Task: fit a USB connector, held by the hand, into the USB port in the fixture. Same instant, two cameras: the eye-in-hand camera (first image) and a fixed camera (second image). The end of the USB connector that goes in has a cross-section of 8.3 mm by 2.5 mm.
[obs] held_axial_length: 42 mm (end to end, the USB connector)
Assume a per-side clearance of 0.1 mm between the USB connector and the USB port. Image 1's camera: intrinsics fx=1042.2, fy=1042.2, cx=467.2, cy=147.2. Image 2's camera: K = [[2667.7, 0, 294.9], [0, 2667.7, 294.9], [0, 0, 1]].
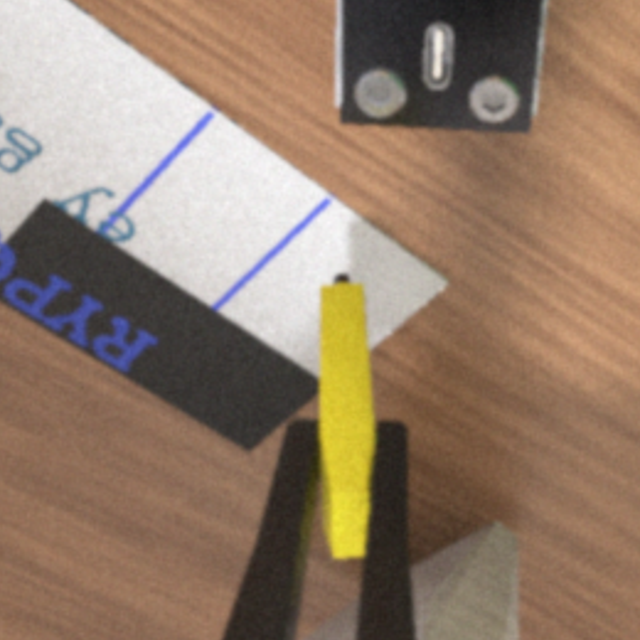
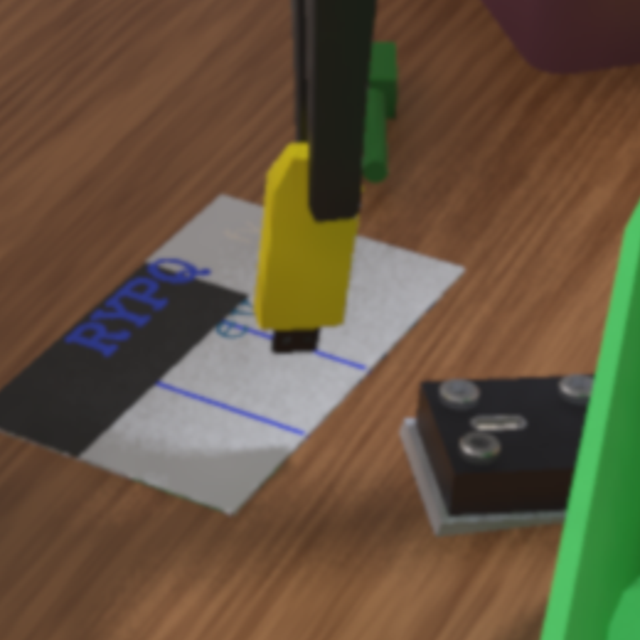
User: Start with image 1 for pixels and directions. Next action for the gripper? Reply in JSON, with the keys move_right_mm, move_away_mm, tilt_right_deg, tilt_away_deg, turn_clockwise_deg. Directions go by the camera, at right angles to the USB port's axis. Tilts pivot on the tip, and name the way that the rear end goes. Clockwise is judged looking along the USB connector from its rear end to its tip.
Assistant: {"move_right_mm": 9.1, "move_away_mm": -34.4, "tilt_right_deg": -7, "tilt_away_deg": 0, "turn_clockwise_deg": 1}
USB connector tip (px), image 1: [341, 296]
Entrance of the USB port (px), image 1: [438, 56]
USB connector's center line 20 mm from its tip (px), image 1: [345, 389]
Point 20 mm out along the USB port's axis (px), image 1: [435, 119]
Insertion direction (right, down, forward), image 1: [-0.01, -0.44, 0.90]
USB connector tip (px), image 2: [294, 349]
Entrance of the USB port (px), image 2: [498, 423]
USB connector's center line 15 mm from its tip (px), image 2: [302, 281]
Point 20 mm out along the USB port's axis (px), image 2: [512, 324]
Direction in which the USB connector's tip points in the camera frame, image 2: [-0.09, 0.77, 0.64]
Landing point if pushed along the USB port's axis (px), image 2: [290, 390]
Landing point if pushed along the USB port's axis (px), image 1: [347, 264]
